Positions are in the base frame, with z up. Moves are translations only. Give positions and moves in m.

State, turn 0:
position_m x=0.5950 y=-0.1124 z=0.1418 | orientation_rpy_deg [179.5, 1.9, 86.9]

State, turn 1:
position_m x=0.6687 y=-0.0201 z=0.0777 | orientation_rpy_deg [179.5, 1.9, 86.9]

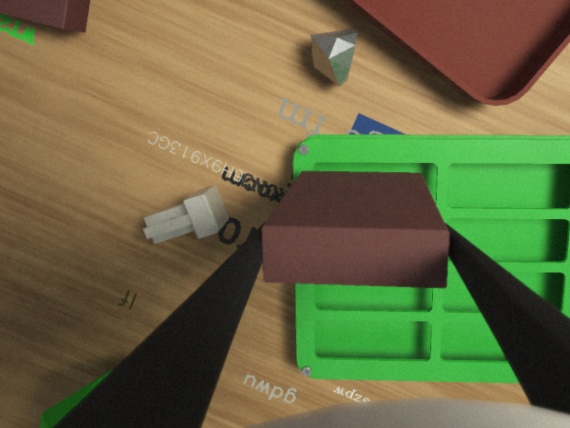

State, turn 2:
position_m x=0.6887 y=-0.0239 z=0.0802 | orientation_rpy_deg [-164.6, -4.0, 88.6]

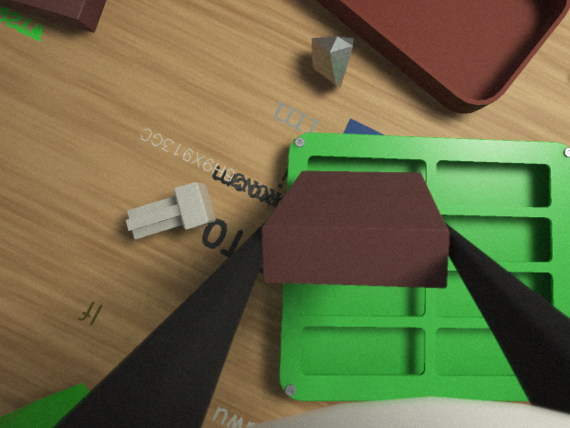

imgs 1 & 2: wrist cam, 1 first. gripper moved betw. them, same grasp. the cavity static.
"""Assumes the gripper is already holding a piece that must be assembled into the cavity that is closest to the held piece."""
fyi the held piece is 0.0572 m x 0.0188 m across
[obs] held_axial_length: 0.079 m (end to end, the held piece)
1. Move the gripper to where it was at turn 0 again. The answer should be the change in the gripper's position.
x=-0.0937 y=-0.0885 z=0.0616
